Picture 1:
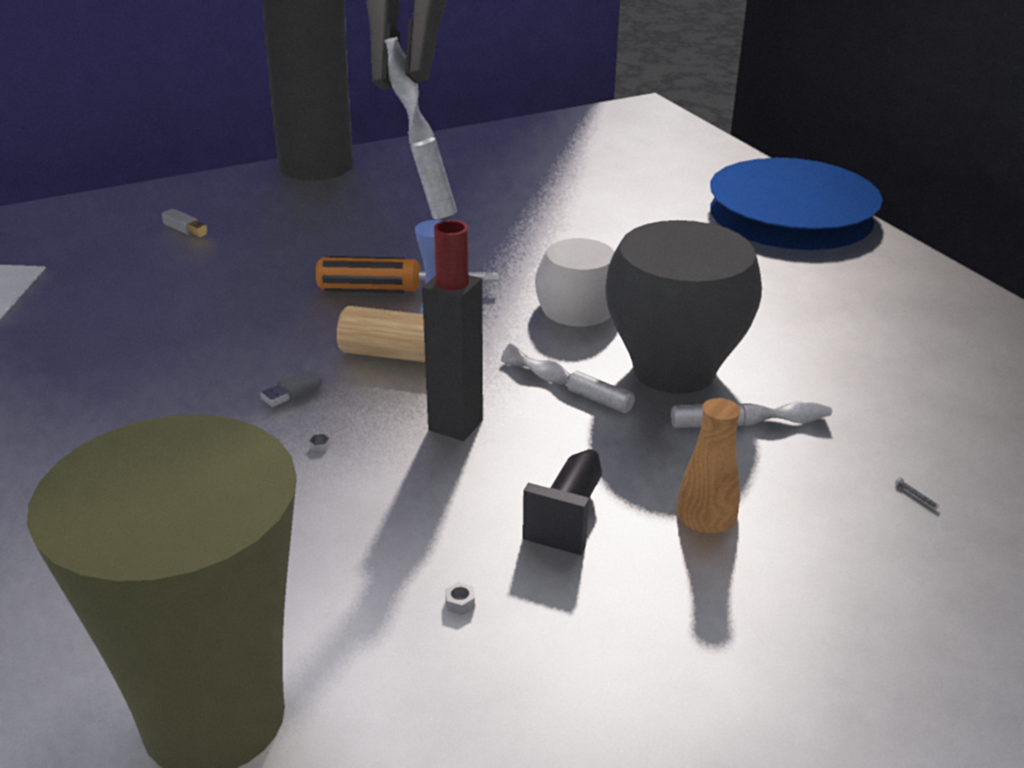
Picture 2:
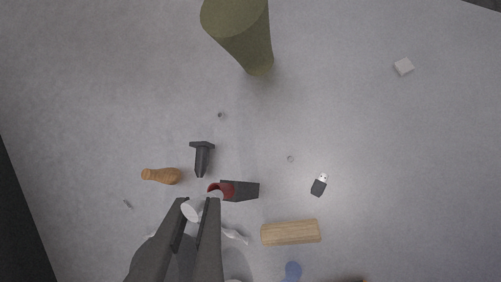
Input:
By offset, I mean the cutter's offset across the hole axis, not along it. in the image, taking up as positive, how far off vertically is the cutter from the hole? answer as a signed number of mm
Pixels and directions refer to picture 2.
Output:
-4.7 mm

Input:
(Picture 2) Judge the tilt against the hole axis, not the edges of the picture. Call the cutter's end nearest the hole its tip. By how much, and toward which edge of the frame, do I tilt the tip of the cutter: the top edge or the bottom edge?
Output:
4° toward the bottom edge

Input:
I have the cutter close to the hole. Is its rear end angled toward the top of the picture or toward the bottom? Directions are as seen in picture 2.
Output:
Bottom

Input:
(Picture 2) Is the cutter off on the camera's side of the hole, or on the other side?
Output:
the camera's side

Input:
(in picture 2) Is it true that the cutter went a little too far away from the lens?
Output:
No

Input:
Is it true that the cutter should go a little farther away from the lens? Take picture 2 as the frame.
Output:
Yes

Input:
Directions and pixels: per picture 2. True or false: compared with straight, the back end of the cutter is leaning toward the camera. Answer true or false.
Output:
true

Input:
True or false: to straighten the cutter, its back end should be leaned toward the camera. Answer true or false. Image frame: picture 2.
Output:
false
